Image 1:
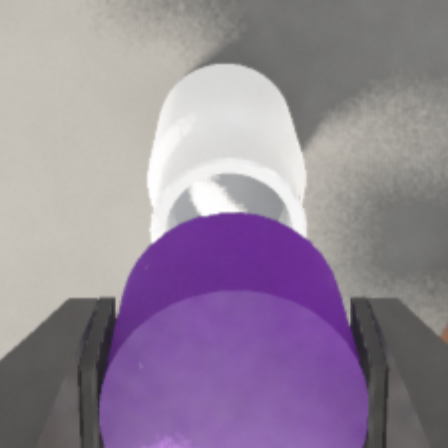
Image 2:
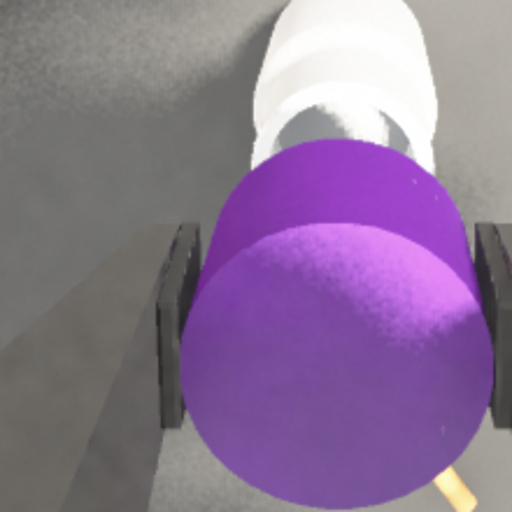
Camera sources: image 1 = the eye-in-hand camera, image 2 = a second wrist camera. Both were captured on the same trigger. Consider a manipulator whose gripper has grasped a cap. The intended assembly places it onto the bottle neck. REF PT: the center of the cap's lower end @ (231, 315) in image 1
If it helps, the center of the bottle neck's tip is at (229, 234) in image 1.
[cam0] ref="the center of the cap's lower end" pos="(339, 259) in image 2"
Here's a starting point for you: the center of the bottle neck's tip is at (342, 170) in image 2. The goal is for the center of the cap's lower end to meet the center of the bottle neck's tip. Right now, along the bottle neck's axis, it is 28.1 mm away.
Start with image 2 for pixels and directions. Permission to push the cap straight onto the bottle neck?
Yes. It's lined up and straight, so slide it straight on.
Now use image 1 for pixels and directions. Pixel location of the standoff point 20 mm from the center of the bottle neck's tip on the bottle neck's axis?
(231, 288)
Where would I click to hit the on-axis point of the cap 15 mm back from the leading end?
(233, 375)
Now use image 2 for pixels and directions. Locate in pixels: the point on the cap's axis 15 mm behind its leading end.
(337, 325)
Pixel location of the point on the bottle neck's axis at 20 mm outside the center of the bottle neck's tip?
(340, 230)
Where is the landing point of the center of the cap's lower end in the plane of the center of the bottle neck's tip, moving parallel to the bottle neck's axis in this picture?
(343, 170)
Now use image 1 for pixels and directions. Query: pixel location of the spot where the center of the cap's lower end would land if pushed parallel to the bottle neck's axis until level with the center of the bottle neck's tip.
(228, 234)
